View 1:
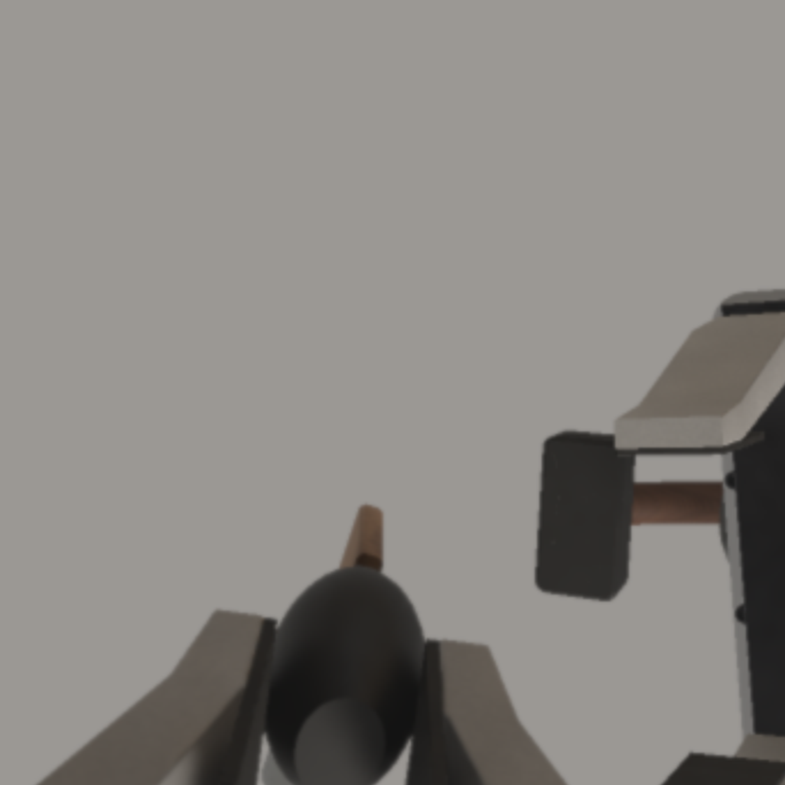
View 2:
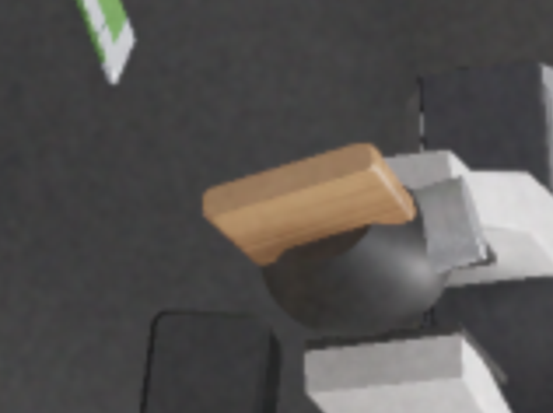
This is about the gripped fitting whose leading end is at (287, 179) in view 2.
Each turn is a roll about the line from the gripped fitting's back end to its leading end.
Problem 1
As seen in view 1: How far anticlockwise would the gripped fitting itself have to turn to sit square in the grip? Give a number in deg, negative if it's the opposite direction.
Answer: 10.4
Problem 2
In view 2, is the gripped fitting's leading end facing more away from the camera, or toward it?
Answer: toward
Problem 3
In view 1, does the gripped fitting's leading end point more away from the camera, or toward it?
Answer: away
